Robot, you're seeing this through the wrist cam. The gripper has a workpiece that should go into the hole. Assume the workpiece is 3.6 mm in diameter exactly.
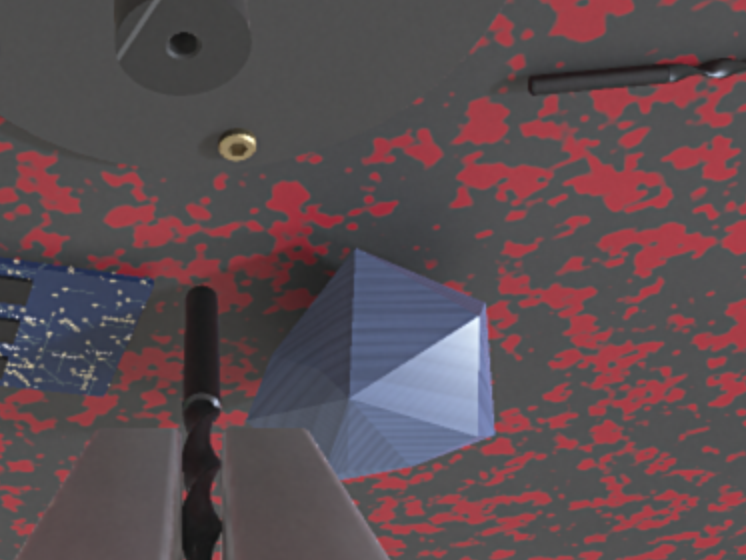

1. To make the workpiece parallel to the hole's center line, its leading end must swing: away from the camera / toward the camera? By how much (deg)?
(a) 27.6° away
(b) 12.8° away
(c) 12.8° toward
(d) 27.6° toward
d
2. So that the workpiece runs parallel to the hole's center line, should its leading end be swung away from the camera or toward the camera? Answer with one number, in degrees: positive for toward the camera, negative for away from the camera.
27.6
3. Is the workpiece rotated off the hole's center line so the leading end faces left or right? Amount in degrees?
1.9° right
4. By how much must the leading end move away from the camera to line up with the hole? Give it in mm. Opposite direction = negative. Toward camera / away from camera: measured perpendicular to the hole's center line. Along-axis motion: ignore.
-3
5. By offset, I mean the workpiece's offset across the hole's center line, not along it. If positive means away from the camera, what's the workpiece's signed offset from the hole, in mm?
+3 mm
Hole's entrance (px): x=183, y=45
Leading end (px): x=201, y=298
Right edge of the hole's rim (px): x=198, y=44
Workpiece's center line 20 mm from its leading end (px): x=201, y=390
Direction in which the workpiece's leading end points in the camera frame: [0.00, -0.41, 0.91]
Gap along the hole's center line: 38 mm
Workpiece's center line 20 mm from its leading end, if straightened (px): x=213, y=459
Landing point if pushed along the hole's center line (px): x=183, y=64
